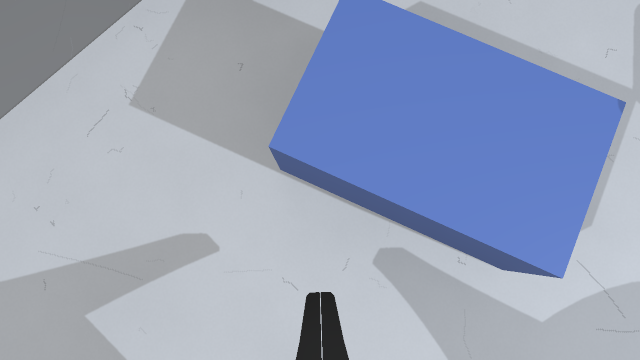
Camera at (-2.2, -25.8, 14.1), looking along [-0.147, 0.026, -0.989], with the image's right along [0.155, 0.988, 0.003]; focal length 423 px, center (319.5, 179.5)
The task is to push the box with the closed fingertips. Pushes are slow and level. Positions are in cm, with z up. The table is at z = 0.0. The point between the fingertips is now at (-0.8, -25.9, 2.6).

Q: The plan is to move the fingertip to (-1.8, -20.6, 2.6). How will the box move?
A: It slides, and turns counterclockwise by about 10° (seen from above).

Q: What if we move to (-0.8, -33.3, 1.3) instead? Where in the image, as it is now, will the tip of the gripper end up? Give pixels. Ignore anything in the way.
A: (69, 331)
